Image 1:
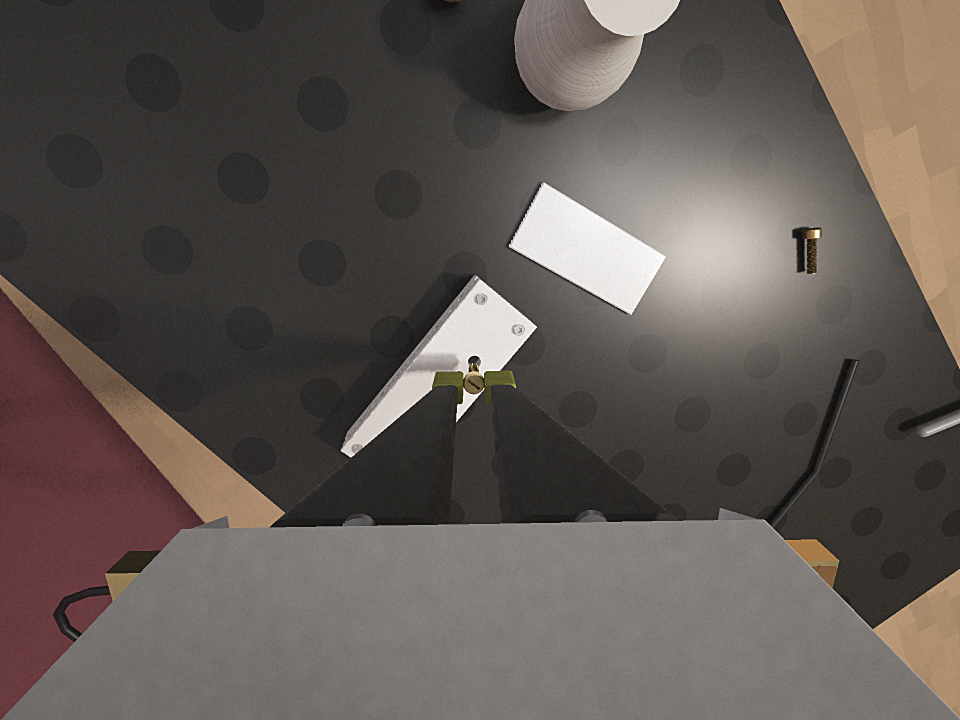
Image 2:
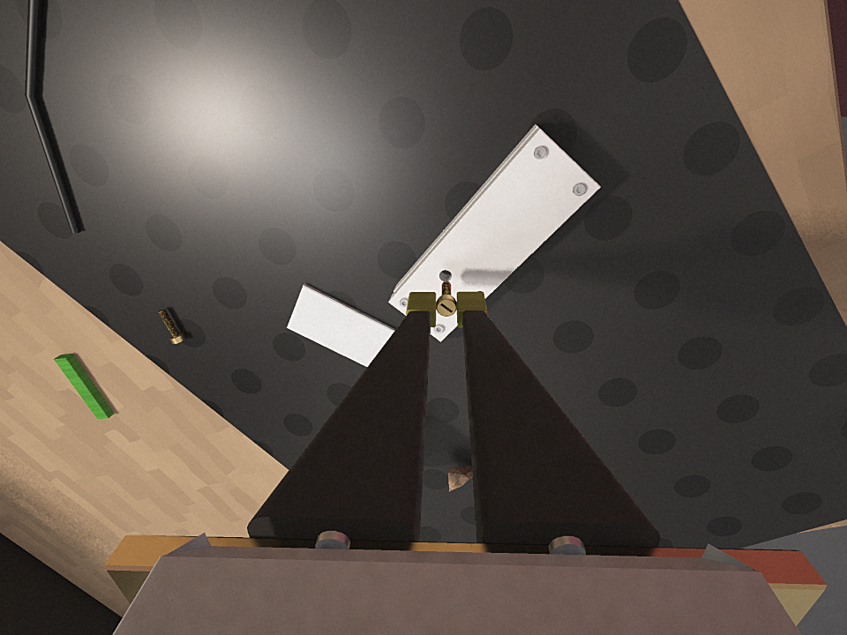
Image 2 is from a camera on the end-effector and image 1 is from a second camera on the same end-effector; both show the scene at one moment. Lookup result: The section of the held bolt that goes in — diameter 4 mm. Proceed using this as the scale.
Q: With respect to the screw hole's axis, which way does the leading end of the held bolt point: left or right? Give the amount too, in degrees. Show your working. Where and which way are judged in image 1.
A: Leading end at (473, 368)
20 mm back along its center line: (473, 384)
If it were straight, that would be at (479, 384)
The difference has a component of 5.2 px left
At about 2.82 px/mm, that's 5.2 / 2.82 = 1.8 mm
Its back end leans asin(1.8 / 20) = 5° that way, so its leading end points right
Final answer: Right, 5°
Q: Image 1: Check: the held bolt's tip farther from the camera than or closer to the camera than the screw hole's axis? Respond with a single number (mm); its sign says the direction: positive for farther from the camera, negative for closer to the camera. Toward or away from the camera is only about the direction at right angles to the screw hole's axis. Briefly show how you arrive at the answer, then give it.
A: Image 1: leading end at (473, 368), screw hole at (474, 362)
Image 2: leading end at (446, 285), screw hole at (445, 276)
Let g be the gap along the axis, d the offset away from image 1's camera, and s the offset to the right in image 1
s ≈ -1.1 mm
In image 1 it looks 2.1 mm out along the axis: 0.3 g + 0.96 d + 0.01 s = 2.1
In image 2 it looks 3.6 mm out along the axis: 0.41 g - 0.79 d + 0.46 s = 3.6
Solving: g = 8.9 mm, d = -0.6 mm
Final answer: -0.6
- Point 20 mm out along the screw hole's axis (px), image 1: (479, 376)
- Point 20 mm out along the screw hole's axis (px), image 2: (440, 296)
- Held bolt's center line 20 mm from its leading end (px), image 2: (446, 308)
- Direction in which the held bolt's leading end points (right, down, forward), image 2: [0.04, -0.49, 0.87]
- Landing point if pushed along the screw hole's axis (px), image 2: (448, 276)
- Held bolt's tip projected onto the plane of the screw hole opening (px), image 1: (471, 361)
